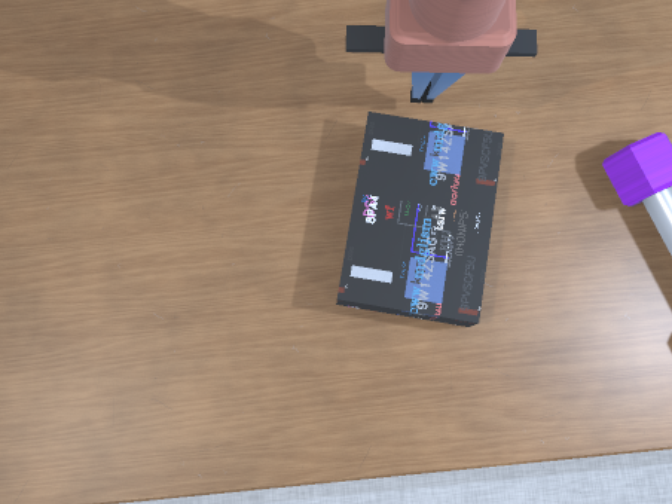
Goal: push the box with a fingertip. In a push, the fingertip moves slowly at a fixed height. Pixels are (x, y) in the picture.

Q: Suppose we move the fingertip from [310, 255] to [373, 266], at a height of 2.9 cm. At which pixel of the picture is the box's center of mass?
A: [418, 220]

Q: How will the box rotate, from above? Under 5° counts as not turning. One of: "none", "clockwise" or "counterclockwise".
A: counterclockwise
